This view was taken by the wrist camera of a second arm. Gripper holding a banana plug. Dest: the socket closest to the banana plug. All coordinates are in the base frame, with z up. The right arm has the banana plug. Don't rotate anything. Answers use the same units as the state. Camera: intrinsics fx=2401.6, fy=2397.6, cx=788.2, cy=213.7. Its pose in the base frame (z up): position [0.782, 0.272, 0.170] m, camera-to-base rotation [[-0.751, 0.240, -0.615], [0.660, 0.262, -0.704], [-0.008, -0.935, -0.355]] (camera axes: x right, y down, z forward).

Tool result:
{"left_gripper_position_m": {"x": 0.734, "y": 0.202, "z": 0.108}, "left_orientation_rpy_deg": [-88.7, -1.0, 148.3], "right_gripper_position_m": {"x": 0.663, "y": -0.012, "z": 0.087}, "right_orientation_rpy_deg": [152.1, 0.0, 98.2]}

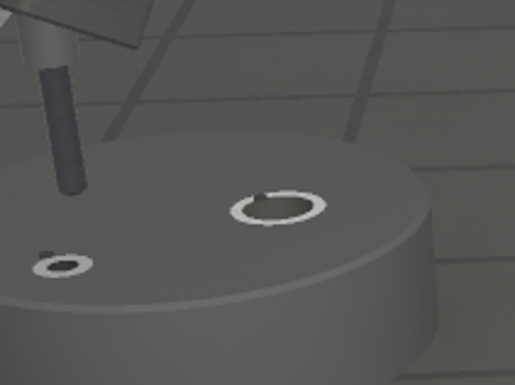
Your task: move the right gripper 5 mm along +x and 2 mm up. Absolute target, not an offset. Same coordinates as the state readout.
{"x": 0.668, "y": -0.012, "z": 0.089}
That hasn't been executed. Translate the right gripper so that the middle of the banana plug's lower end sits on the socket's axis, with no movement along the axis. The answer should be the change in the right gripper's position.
{"x": 0.002, "y": -0.002, "z": 0.000}
